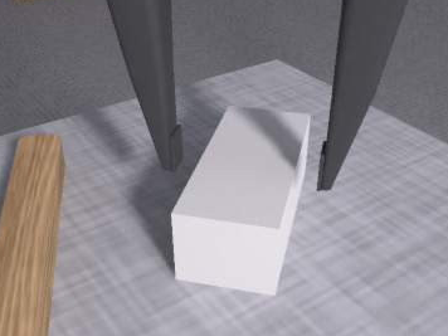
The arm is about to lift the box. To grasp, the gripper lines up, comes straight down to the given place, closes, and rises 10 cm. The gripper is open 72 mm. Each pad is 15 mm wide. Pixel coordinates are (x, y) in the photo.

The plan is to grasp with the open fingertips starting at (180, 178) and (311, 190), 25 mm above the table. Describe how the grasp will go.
It's held firmly, and lifts cleanly.
